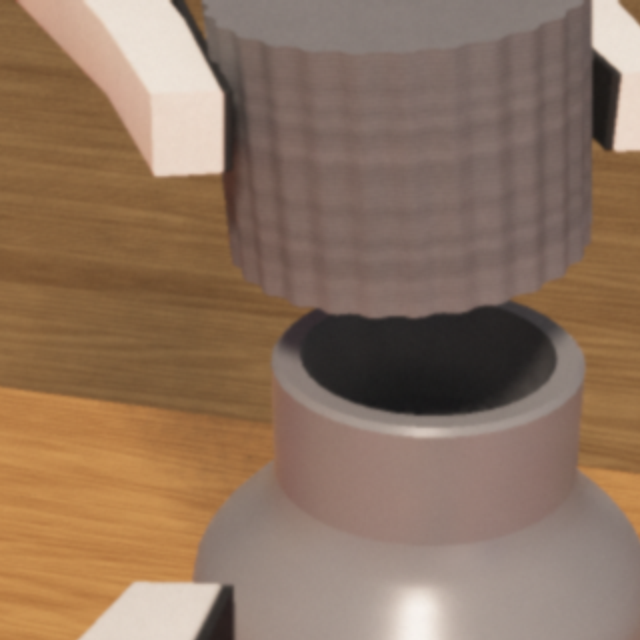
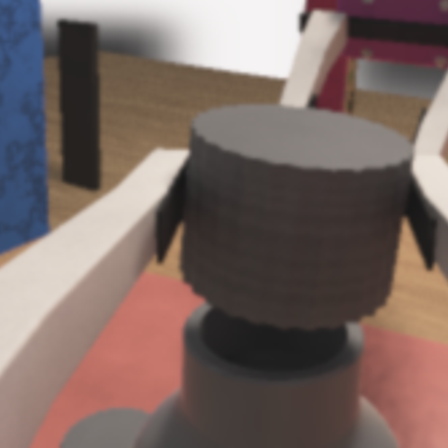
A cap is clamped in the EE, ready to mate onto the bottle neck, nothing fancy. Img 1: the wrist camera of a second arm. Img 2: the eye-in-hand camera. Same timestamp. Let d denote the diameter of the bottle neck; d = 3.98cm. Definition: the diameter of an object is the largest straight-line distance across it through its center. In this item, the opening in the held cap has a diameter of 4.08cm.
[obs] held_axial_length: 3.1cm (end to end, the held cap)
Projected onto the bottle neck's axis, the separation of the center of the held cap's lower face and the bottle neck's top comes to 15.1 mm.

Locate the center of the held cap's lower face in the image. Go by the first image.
[410, 235]
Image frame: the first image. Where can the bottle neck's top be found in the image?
[428, 352]
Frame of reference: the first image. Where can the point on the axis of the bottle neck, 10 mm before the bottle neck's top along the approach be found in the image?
[430, 280]
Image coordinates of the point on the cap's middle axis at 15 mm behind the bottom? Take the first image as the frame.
[404, 119]
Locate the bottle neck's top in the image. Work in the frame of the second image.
[273, 327]
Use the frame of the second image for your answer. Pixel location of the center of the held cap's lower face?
[285, 270]
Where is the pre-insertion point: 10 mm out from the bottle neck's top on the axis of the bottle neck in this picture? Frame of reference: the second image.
[275, 286]
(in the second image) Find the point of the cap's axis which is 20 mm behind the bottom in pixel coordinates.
[296, 181]
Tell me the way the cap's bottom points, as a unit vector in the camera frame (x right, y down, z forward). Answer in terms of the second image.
[-0.11, 0.96, 0.24]
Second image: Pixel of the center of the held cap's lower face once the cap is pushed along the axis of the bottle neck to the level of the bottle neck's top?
[282, 334]
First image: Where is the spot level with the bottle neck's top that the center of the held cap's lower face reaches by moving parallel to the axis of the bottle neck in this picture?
[408, 344]
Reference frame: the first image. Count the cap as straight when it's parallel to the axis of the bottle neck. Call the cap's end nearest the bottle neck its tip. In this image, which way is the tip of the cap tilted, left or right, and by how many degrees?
Right, 4 degrees
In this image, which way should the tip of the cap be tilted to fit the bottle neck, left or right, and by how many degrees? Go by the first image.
Left, 4 degrees
